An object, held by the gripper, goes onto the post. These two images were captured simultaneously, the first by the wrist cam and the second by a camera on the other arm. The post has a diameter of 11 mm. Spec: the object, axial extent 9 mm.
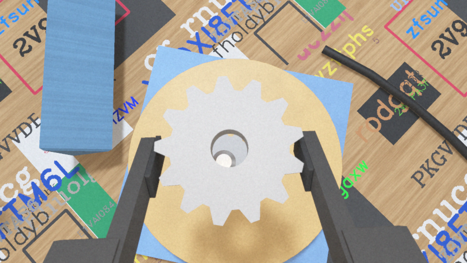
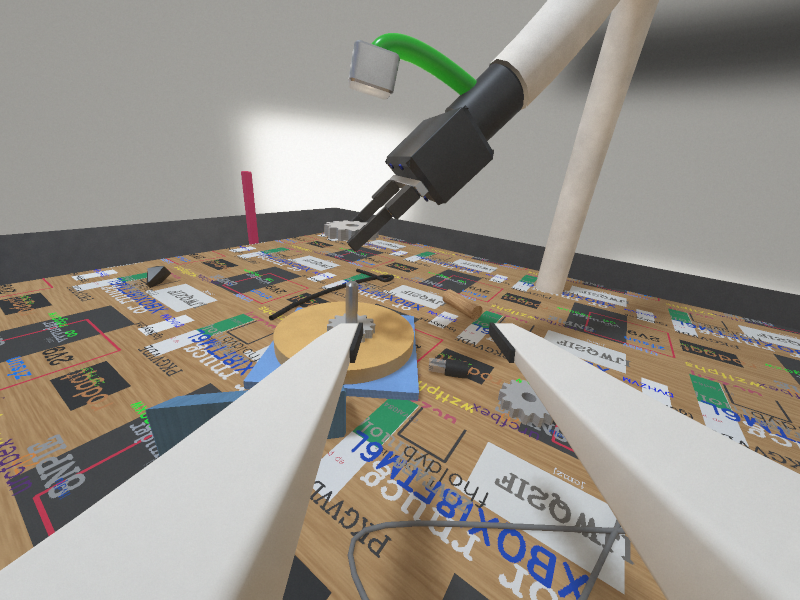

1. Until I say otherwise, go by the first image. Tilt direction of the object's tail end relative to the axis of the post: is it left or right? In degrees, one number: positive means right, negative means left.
0
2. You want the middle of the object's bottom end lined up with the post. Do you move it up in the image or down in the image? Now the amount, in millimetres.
0.7 mm down
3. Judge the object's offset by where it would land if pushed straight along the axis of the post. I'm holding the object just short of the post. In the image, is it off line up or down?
up
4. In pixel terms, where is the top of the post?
x=223, y=161
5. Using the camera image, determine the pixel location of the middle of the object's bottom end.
x=229, y=151
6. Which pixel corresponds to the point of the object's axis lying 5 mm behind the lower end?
x=229, y=149
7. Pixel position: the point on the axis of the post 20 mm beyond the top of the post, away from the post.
x=222, y=158
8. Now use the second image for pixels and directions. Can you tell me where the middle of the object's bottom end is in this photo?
x=351, y=235
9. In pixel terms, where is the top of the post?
x=352, y=282
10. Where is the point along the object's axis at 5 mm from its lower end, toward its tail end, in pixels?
x=352, y=229
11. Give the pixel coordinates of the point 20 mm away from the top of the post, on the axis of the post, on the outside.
x=352, y=260
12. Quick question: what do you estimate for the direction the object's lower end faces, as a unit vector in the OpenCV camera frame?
[-0.08, 0.92, 0.40]
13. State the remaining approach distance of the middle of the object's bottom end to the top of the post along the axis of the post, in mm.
40.3 mm
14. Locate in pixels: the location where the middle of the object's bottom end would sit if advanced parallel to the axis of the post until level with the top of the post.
x=351, y=280
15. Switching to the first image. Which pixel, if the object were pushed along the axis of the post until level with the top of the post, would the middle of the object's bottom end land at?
x=230, y=160
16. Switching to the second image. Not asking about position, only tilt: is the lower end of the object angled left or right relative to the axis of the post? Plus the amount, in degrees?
0 deg
